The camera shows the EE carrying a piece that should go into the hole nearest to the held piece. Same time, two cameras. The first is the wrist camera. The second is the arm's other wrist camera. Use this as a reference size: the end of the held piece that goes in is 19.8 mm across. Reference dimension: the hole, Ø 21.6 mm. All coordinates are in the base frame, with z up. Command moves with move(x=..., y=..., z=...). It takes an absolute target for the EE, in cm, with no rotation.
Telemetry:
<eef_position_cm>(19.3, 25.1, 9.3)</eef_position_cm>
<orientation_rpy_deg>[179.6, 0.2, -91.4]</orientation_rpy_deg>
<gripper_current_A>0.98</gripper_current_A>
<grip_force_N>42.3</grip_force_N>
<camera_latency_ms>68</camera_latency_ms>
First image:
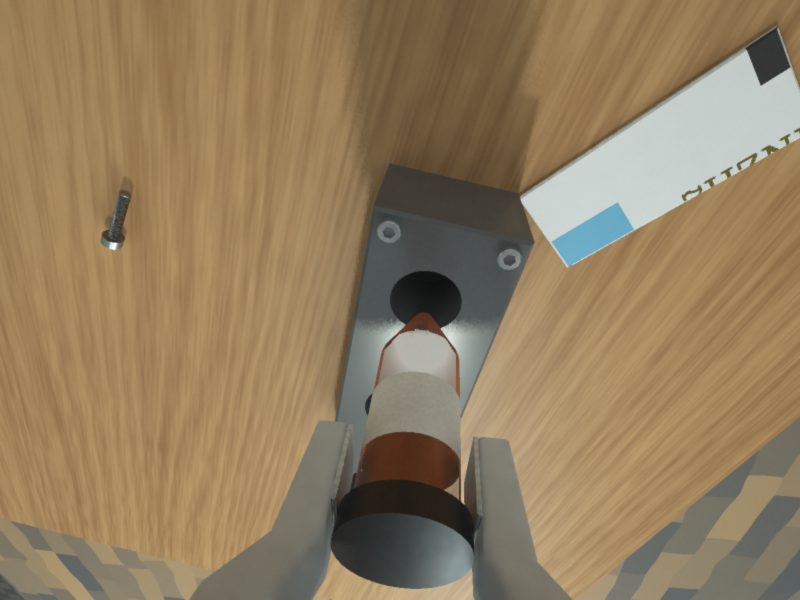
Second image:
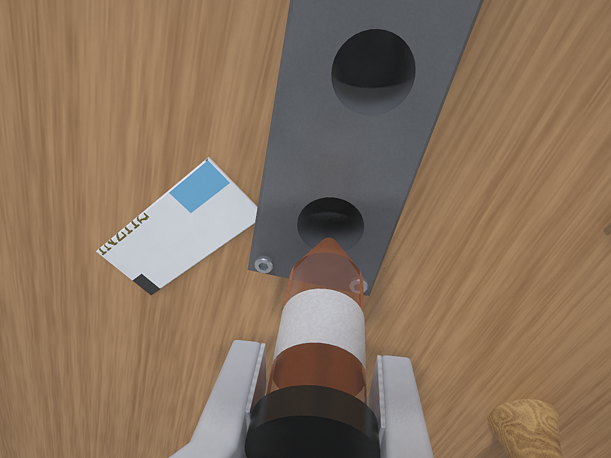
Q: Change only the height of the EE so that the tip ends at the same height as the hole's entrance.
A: move(x=19.3, y=25.1, z=8.4)
